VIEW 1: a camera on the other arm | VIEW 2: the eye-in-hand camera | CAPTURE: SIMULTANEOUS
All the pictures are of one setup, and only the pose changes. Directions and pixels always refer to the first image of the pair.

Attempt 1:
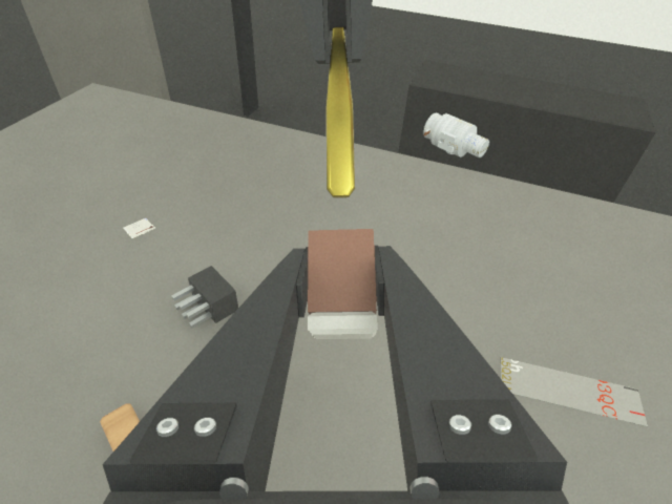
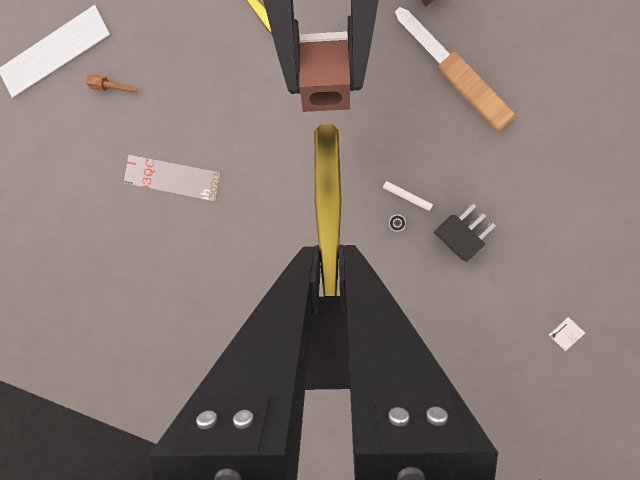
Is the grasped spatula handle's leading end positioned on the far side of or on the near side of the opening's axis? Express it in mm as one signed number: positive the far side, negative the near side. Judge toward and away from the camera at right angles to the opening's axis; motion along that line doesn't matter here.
0
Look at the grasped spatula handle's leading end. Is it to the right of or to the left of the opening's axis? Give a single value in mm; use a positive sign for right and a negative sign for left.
0
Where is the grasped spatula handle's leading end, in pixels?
[340, 196]
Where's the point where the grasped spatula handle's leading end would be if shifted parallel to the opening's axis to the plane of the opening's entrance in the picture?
[341, 237]

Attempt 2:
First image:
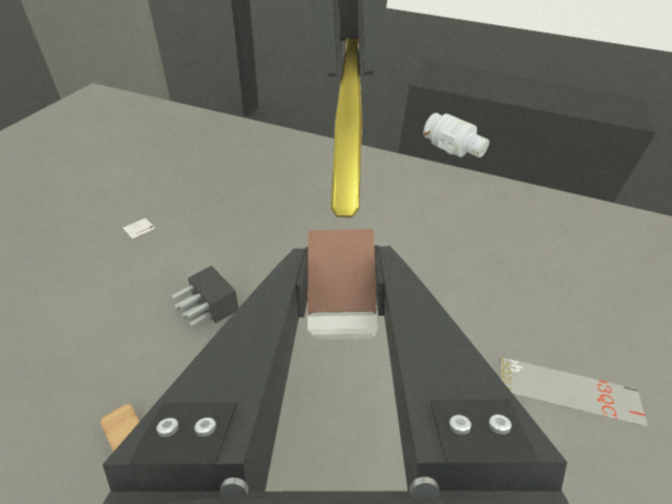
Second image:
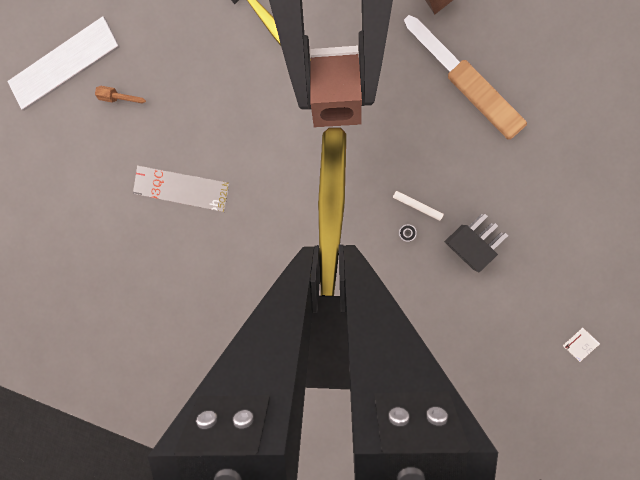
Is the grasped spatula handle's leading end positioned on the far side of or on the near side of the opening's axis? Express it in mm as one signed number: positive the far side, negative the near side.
0
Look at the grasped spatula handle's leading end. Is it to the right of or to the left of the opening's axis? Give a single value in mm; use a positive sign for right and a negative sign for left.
2
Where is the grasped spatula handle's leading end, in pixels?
[344, 216]
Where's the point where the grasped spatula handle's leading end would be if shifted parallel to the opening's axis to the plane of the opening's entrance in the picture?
[345, 237]

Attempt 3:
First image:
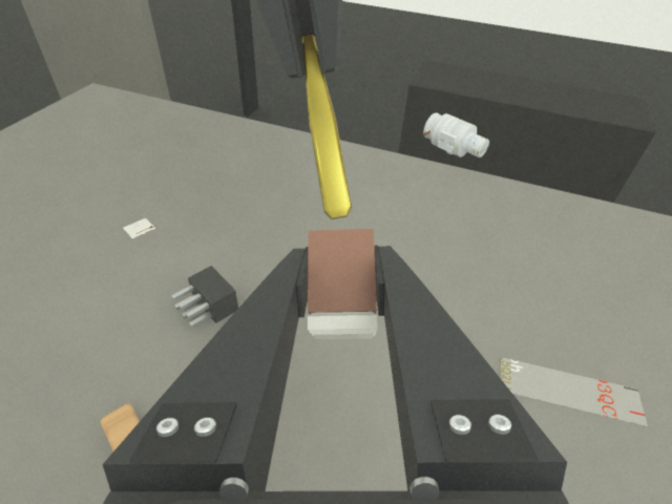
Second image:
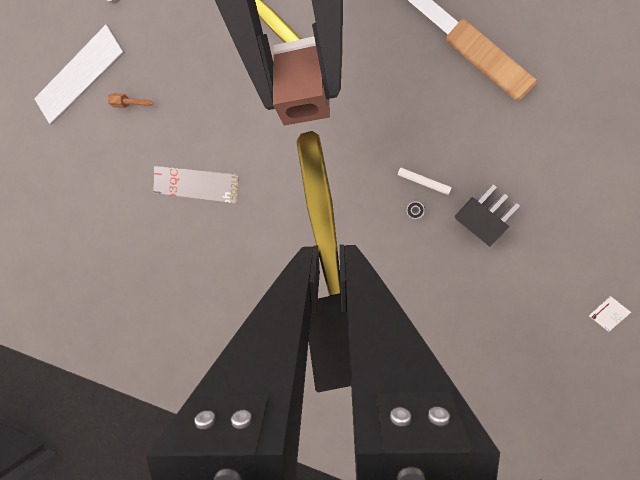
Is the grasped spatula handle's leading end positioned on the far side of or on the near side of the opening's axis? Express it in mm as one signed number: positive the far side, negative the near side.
5
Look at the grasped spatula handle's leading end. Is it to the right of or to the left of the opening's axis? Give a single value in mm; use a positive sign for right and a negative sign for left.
-1
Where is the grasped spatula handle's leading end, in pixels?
[339, 217]
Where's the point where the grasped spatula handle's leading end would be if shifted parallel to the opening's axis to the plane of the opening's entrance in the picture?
[339, 241]

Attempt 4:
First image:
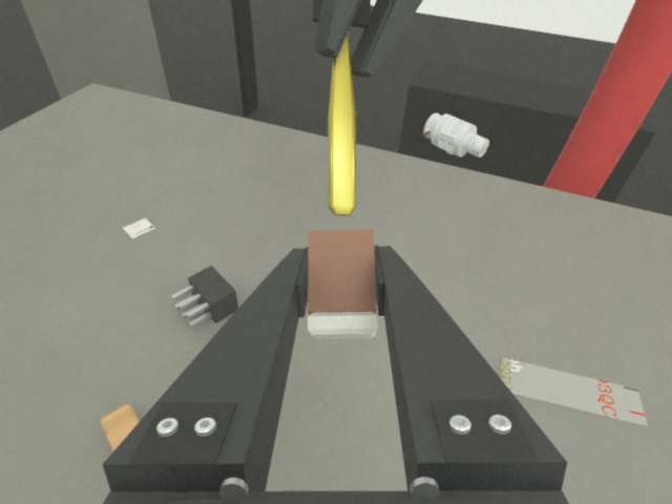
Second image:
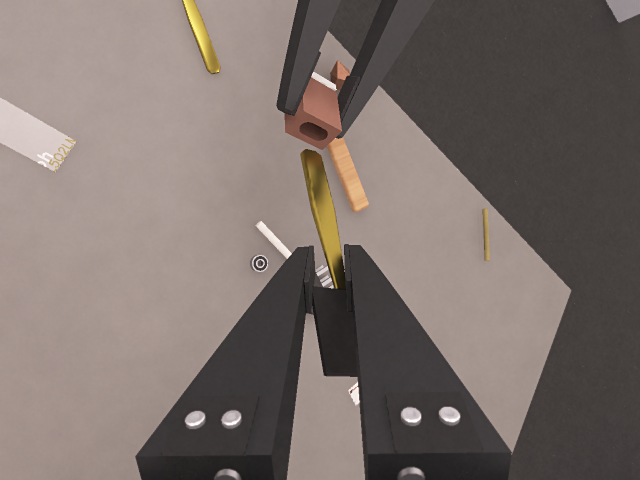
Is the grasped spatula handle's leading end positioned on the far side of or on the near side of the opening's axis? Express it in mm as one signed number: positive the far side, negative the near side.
5
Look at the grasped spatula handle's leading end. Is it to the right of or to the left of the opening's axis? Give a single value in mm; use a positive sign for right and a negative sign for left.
0
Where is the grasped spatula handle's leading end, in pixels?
[342, 214]
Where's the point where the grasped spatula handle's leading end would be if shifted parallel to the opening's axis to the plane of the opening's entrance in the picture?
[342, 240]
